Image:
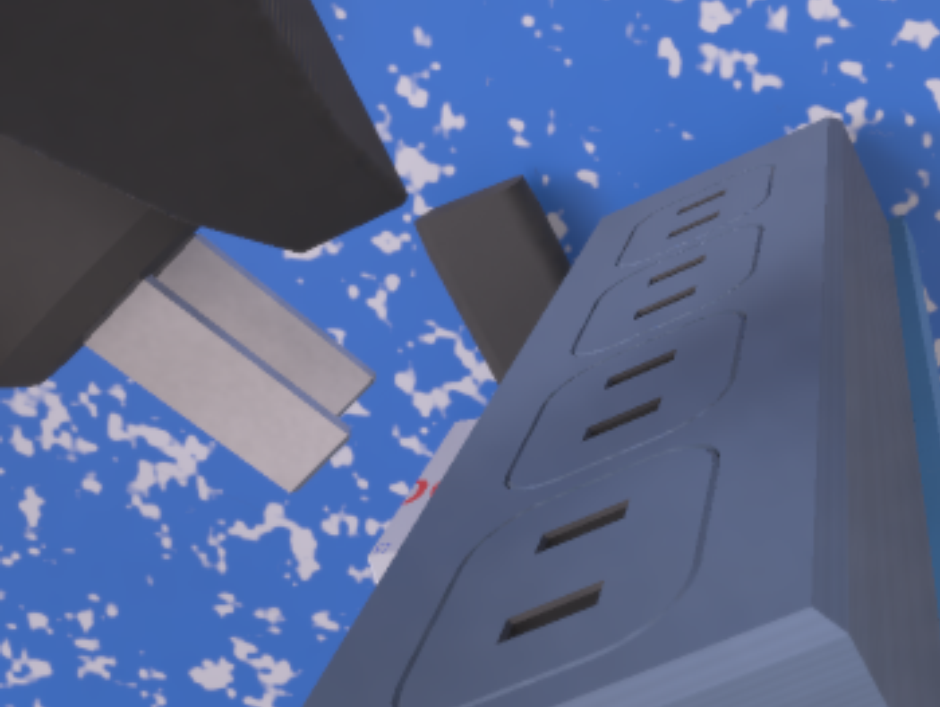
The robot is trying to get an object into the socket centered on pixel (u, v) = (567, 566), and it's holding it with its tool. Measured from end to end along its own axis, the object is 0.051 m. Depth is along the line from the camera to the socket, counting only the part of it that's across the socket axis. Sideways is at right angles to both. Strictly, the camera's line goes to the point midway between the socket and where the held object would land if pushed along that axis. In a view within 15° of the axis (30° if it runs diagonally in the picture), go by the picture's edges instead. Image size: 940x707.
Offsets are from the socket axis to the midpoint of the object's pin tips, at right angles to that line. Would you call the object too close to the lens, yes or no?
No

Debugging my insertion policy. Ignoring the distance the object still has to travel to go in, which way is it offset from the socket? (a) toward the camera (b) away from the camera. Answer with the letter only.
b

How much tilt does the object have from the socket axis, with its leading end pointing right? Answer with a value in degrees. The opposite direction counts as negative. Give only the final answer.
18

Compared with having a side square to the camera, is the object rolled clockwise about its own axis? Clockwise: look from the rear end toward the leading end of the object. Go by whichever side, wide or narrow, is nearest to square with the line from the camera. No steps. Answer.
yes

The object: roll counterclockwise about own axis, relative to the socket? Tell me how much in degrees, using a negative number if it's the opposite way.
11
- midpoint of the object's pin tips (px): (339, 432)
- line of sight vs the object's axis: 83 degrees
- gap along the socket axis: 15.0 mm
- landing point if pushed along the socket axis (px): (440, 581)
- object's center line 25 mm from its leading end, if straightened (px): (140, 140)
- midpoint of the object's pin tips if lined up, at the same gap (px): (464, 403)
